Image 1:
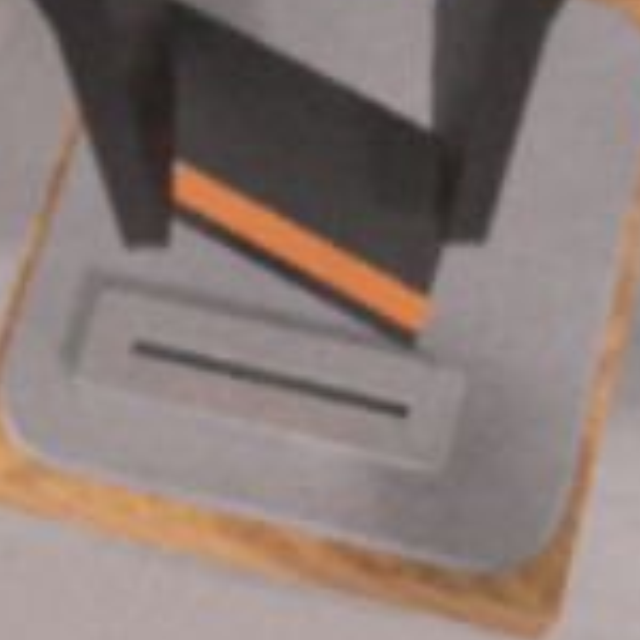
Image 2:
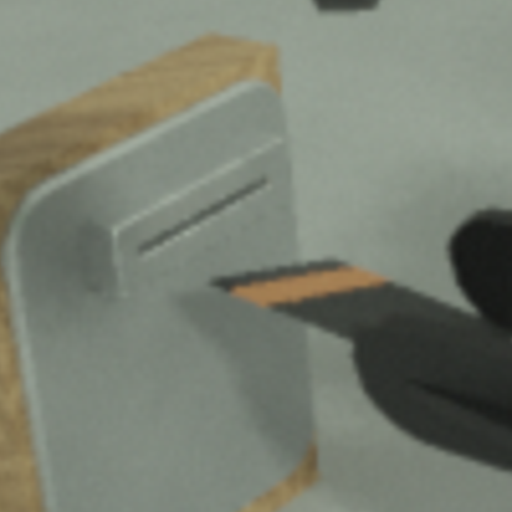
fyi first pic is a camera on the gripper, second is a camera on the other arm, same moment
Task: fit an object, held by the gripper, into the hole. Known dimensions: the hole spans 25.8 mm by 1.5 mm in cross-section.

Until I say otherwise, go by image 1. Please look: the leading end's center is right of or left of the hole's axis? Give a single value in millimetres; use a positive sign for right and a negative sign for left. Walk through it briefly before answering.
Leading end at (285, 276), hole at (268, 376)
Gap along the axis ≈ 11.0 mm
Pushed straight in, it lands at (287, 322)
Its miss has a component of 22.0 px right
Scale that way ≈ 11.11 px/mm
Offset = 22.0 / 11.11 = 2.0 mm
Answer: 2.0
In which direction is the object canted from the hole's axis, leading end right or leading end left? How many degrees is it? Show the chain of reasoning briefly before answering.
Leading end at (285, 276)
30 mm back along its center line: (307, 85)
If it were straight, that would be at (277, 112)
The difference has a component of 31.8 px right
At about 14.78 px/mm, that's 31.8 / 14.78 = 2.2 mm
Its back end leans asin(2.2 / 30) = 4° that way, so its leading end points left
Answer: 4° left
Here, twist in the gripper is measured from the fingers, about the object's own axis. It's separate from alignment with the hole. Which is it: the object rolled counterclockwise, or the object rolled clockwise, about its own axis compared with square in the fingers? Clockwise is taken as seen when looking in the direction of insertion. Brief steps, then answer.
Across its leading end, its midline runs from (165, 210) to (408, 346)
Square in the fingers, that would run from (142, 275) to (426, 279)
So it's rolled about 31° clockwise
Answer: clockwise
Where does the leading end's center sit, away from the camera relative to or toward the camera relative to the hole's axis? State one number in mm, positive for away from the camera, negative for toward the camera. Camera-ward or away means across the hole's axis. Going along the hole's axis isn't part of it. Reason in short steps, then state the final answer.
Image 1: leading end at (285, 276), hole at (268, 376)
Image 2: leading end at (272, 270), hole at (206, 215)
Let g be the gap along the axis, d the offset away from image 1's camera, and s the offset to the right in image 1
s ≈ 2.0 mm
In image 1 it looks 8.3 mm out along the axis: 0.32 g + 0.95 d - 0.02 s = 8.3
In image 2 it looks 10.1 mm out along the axis: 0.77 g + 0.48 d - 0.42 s = 10.1
Solving: g = 11.1 mm, d = 5.1 mm
Answer: 5.1
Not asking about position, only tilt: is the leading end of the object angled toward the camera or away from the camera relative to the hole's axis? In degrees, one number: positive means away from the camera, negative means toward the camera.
-4
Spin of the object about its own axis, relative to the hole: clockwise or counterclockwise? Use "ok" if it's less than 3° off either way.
clockwise
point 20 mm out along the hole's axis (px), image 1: (261, 295)
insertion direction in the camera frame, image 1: [-0.01, 0.18, 0.98]
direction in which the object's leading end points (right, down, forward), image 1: [-0.08, 0.26, 0.96]
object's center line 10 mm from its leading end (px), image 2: (331, 293)
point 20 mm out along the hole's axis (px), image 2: (324, 244)
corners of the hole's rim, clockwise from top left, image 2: (140, 247), (268, 175), (269, 185), (141, 257)
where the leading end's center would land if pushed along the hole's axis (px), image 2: (209, 253)
